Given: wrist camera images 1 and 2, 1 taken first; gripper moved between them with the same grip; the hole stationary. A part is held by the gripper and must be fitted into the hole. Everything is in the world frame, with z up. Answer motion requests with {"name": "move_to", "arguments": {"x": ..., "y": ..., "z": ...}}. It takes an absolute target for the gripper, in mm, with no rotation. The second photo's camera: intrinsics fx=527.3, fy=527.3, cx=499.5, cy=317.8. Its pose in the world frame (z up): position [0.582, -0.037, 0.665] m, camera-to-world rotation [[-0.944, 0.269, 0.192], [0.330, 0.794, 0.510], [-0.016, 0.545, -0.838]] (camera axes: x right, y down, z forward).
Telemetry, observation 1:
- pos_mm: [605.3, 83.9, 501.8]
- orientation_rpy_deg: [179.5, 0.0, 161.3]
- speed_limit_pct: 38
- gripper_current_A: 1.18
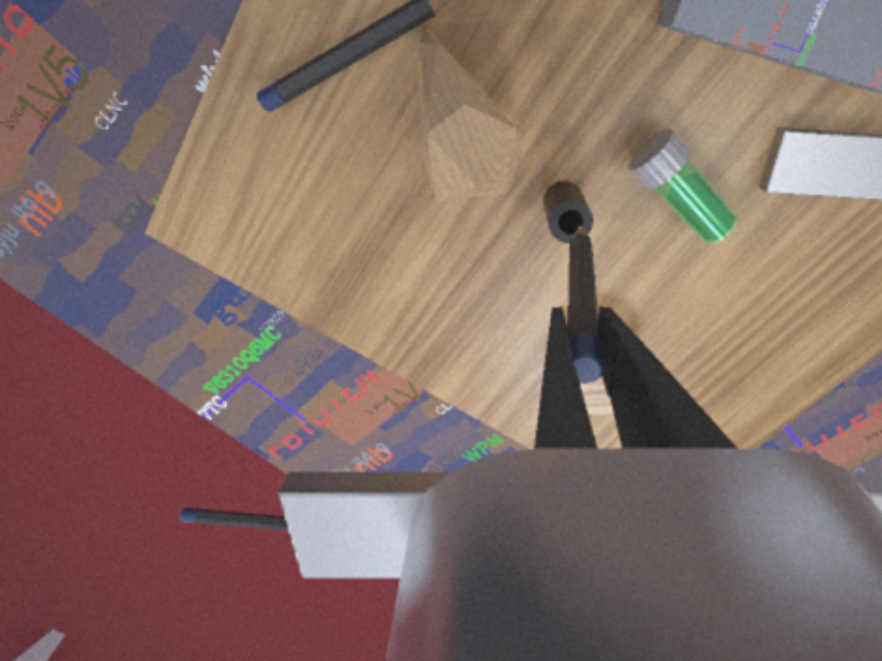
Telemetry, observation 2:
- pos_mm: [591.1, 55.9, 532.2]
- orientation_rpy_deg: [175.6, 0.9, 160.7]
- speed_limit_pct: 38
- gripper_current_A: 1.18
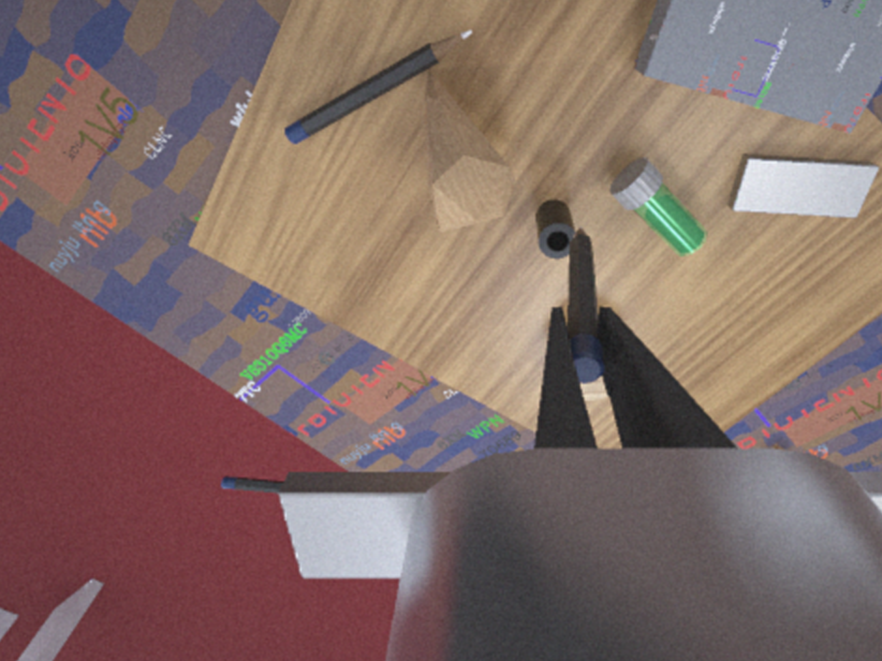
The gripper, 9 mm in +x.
{"name": "move_to", "arguments": {"x": 600.1, "y": 55.9, "z": 532.2}}
